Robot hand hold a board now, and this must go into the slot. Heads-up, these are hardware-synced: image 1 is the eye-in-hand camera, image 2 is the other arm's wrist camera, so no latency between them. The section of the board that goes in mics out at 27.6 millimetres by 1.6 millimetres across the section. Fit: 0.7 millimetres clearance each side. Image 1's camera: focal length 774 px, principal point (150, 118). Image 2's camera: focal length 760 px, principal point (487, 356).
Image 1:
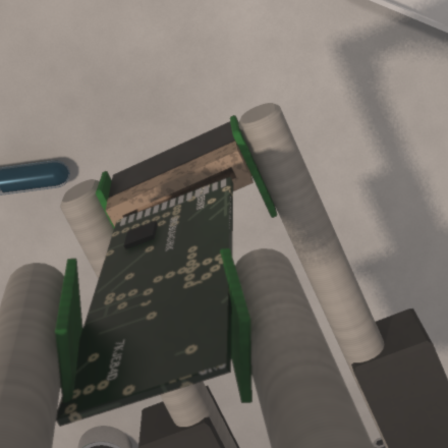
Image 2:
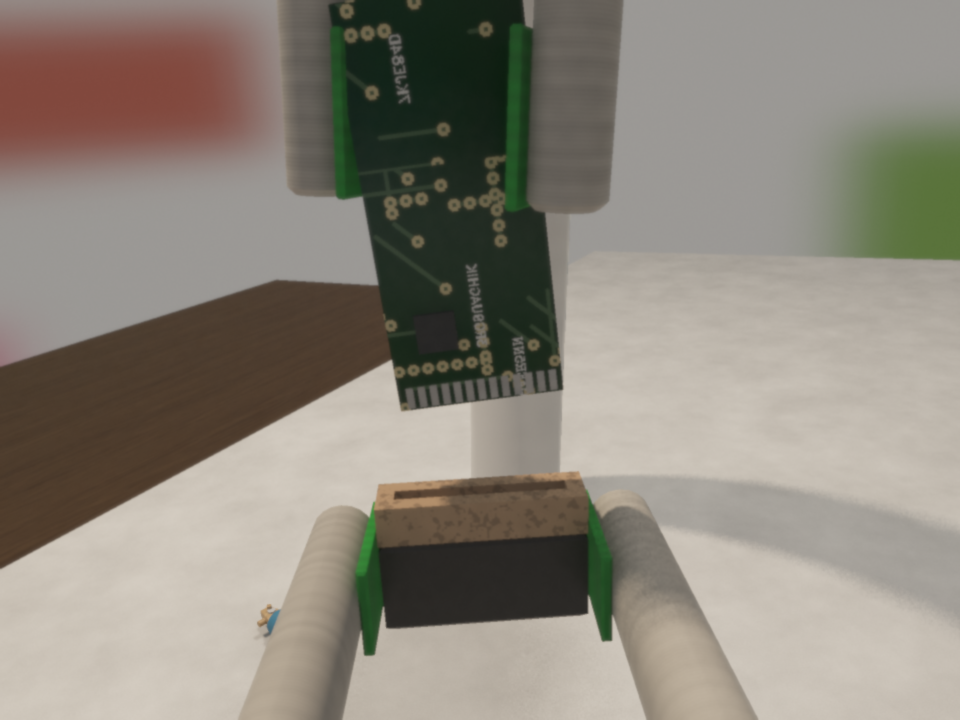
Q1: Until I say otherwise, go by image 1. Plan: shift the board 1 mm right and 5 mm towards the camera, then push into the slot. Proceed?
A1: No. That move goes the wrong way. Tilt the board's tail end 4° right and 2° towards the camera, pivoting on its tip. Shift the board 1 mm right and 5 mm away from the camera. Then guide it straight in.
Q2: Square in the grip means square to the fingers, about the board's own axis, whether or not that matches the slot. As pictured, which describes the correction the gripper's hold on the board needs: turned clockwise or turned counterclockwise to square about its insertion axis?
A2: It needs to be turned clockwise.
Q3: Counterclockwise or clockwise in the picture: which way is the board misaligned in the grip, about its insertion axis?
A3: counterclockwise
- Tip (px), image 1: (174, 201)
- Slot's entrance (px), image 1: (178, 196)
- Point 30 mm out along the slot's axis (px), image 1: (179, 256)
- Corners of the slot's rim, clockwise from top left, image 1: (122, 215), (231, 166), (236, 177), (127, 225)
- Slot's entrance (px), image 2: (480, 489)
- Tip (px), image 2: (482, 399)
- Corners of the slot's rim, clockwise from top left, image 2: (394, 491), (564, 480), (567, 488), (393, 499)
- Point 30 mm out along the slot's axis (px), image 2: (471, 317)
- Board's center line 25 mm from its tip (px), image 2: (461, 254)
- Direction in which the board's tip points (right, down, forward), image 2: [0.13, 0.94, 0.32]
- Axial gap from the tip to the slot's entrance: 14 mm
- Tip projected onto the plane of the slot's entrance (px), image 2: (485, 475)
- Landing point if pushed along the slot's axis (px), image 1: (174, 177)
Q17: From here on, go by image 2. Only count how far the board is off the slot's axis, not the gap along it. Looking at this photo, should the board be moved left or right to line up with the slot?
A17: It should be moved left.
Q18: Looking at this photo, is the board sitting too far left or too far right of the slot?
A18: It's sitting too far right.
